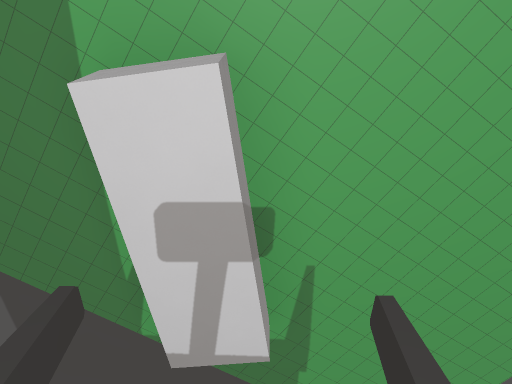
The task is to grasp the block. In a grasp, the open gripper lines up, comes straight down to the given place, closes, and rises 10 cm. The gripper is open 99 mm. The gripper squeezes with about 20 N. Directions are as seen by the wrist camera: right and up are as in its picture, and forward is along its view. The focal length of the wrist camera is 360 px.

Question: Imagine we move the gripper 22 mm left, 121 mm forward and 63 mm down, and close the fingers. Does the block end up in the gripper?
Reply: No.

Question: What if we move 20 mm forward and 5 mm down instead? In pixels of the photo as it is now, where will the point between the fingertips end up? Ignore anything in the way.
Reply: (230, 301)

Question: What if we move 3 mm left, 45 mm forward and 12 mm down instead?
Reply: (228, 299)
